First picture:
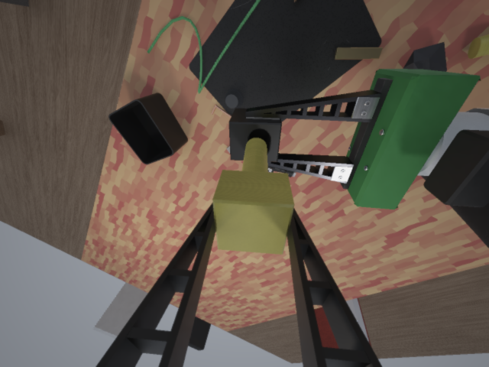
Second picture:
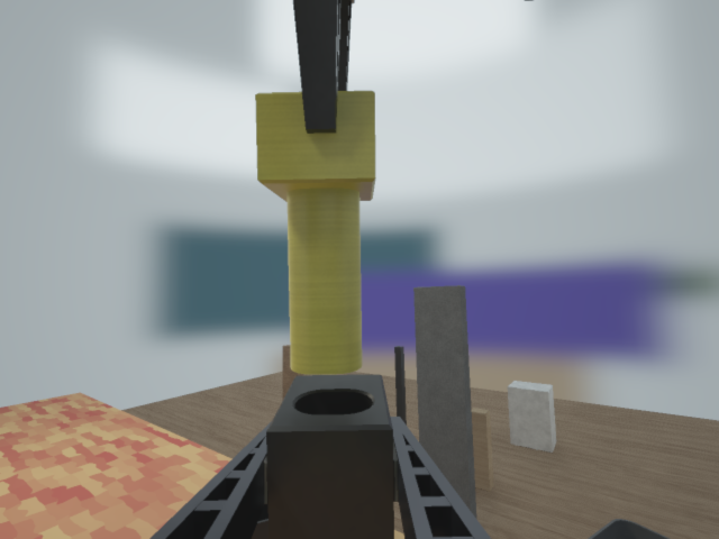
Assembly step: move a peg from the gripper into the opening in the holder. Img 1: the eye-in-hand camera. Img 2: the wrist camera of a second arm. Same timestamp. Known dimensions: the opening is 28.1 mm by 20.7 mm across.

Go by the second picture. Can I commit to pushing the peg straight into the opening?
Not yet. Shift the peg 2 mm right and 3 mm closer to the camera. Then guide it straight in.
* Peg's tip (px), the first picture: (255, 151)
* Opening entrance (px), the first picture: (259, 143)
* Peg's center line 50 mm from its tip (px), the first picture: (254, 183)
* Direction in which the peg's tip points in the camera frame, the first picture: [0.08, -0.58, 0.81]
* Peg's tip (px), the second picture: (326, 365)
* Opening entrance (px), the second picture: (333, 400)
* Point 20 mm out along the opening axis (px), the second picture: (333, 345)
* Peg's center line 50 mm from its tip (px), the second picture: (324, 229)
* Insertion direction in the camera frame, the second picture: [0.01, 1.00, 0.03]
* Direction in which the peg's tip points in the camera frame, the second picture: [0.01, 1.00, 0.03]
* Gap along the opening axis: 12 mm
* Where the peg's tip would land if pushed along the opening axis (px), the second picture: (327, 397)
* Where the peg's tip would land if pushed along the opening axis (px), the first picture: (256, 146)
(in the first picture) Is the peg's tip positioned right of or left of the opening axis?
Left
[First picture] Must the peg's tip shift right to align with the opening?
Yes
